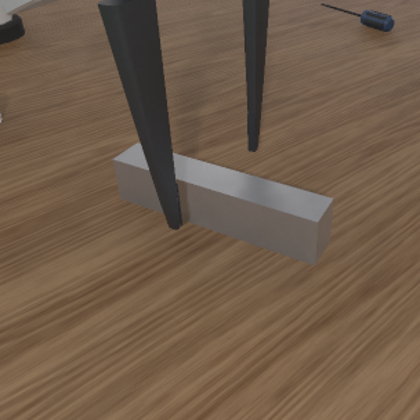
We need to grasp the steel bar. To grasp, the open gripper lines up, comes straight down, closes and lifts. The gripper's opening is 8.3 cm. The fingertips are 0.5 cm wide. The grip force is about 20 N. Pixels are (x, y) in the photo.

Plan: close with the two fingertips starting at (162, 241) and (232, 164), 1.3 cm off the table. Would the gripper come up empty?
No
